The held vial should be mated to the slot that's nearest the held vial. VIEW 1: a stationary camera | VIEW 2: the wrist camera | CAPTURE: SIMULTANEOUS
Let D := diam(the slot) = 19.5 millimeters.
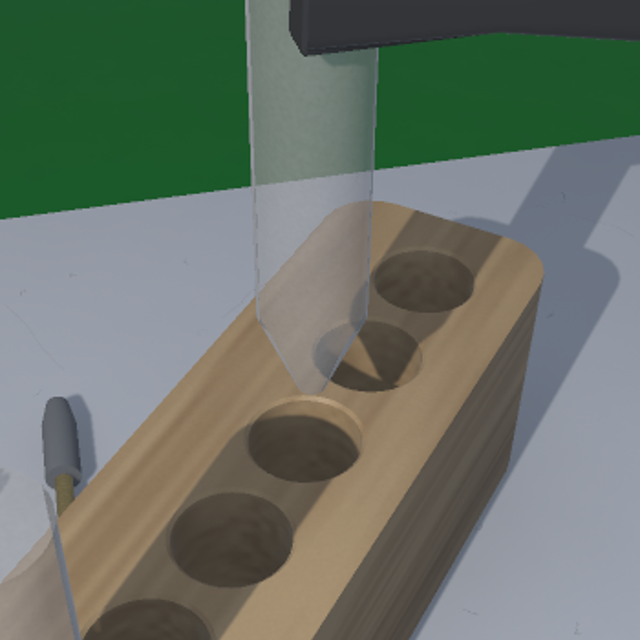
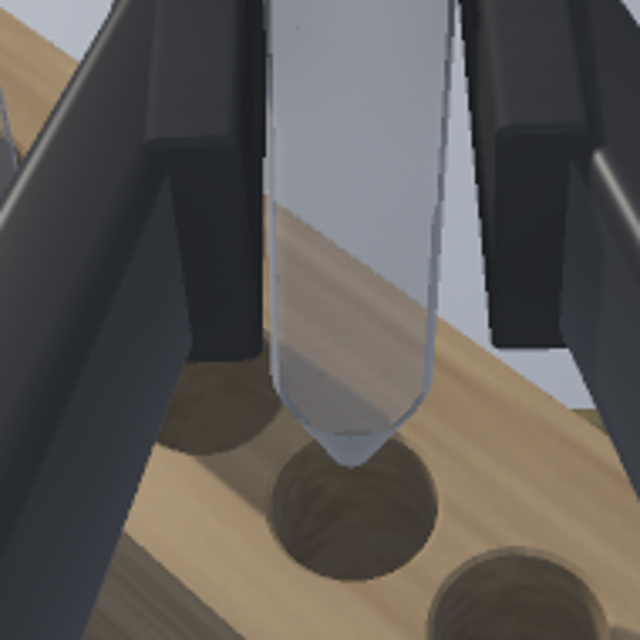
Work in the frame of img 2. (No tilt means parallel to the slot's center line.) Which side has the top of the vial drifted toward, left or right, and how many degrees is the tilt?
Right, 2°

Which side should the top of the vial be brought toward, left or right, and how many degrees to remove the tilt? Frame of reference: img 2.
Left, 2°

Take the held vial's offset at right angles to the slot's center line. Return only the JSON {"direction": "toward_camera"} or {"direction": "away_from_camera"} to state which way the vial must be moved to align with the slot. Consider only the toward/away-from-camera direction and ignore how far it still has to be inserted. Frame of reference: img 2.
{"direction": "away_from_camera"}

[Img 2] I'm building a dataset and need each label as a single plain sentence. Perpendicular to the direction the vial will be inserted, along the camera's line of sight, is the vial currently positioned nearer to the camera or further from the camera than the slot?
It is positioned nearer to the camera.
